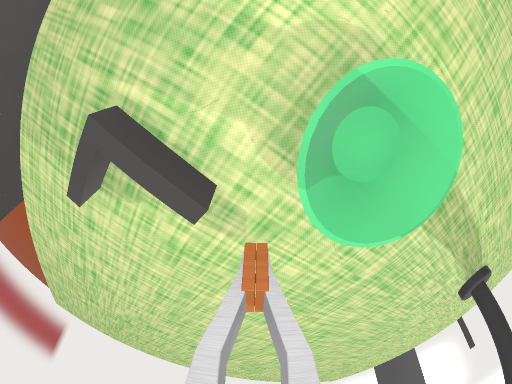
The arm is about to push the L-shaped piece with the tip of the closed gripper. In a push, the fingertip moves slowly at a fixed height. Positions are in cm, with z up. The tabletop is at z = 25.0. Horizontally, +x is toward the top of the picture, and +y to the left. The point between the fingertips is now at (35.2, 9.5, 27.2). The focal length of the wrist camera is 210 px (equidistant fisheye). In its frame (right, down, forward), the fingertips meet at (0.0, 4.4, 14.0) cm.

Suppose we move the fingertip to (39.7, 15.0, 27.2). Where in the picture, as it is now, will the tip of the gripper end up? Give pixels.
(163, 199)

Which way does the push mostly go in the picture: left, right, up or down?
left

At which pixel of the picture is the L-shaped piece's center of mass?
(123, 162)

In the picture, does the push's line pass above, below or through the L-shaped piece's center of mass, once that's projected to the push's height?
Through it

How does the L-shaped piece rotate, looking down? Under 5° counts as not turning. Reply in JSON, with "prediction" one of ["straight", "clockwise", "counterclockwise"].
{"prediction": "straight"}
